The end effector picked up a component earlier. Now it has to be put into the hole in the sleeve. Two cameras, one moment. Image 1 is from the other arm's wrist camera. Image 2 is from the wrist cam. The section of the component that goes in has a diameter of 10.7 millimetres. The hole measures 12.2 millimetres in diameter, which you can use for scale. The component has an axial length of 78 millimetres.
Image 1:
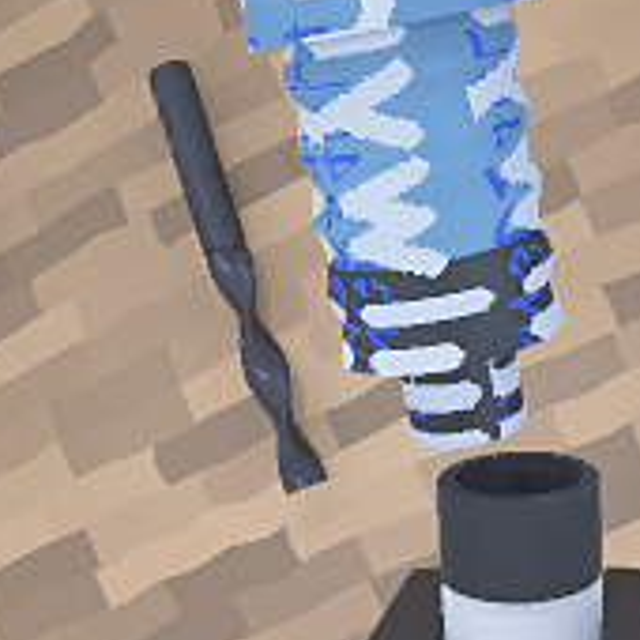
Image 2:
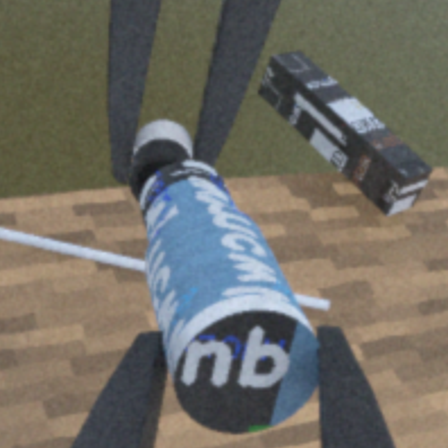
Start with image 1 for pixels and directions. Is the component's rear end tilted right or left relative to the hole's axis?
Left
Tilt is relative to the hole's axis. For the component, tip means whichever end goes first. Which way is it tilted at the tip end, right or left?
right
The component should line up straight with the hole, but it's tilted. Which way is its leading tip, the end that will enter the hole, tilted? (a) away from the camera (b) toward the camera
a
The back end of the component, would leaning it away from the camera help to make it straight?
Yes
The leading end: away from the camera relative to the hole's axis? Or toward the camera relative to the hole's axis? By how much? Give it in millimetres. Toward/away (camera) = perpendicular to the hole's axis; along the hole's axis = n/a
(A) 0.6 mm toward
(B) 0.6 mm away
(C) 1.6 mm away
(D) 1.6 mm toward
D
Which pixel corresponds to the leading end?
(470, 428)
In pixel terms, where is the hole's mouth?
(518, 474)
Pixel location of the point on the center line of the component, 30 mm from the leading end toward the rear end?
(409, 109)
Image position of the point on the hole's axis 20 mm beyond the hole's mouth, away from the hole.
(512, 267)
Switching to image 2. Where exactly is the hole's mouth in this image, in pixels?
(160, 182)
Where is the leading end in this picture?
(179, 187)
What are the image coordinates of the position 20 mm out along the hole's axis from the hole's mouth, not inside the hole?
(159, 220)
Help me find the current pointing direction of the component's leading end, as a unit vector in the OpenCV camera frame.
[-0.29, -0.56, 0.77]
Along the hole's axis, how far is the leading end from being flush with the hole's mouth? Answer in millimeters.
5.3 mm
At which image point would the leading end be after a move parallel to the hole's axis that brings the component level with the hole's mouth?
(179, 177)
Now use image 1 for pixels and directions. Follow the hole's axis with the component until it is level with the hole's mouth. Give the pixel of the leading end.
(472, 482)
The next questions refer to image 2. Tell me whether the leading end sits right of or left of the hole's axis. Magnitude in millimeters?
Right, 4.4 mm
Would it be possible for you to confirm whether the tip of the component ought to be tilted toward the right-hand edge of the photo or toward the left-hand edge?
It ought to be tilted toward the right-hand edge.
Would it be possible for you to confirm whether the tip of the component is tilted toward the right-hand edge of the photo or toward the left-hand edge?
It is tilted toward the left-hand edge.
